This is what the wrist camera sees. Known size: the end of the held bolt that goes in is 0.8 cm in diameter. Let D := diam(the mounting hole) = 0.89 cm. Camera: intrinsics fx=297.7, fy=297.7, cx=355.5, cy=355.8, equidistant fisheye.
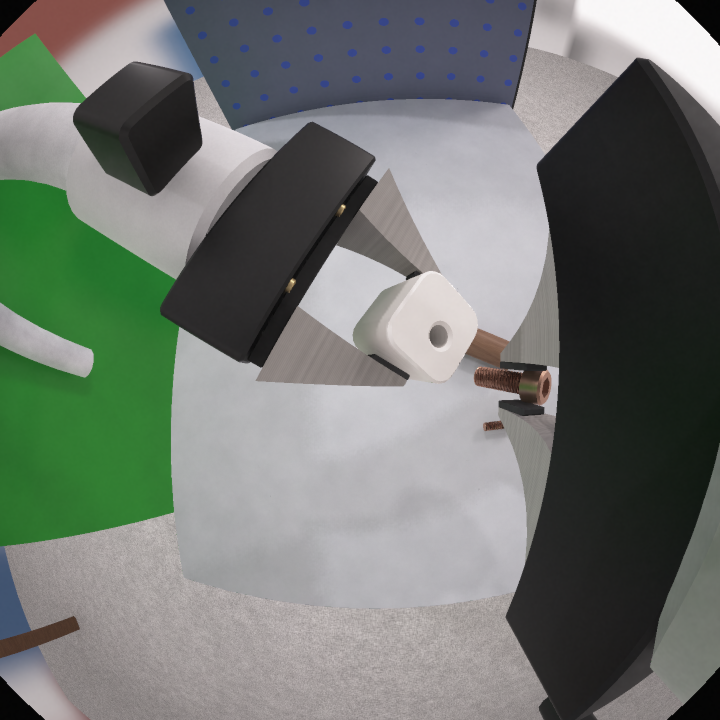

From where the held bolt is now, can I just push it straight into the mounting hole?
No. Tilt the held bolt's back end 4 deg up in the image and 11 deg towards the camera, pivoting on its tip. Shift the held bolt 15.0 mm up in the image and 16.0 mm towards the camera. Then push it straight in.
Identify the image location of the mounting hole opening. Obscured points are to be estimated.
[441, 336]
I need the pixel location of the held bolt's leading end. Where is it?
[478, 376]
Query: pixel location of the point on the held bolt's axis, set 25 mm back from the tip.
[535, 386]
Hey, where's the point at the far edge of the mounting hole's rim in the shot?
[450, 336]
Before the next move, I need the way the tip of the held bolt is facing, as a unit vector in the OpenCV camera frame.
[-0.52, -0.09, 0.85]
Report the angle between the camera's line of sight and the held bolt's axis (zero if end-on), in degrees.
56 deg
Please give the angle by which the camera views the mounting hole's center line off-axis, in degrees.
37 deg
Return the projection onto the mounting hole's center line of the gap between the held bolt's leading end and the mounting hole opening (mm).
4.7 mm
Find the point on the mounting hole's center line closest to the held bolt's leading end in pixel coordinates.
[448, 335]
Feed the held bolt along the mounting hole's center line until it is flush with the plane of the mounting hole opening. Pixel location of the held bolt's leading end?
[471, 375]
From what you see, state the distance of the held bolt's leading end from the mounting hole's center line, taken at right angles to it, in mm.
22.0 mm
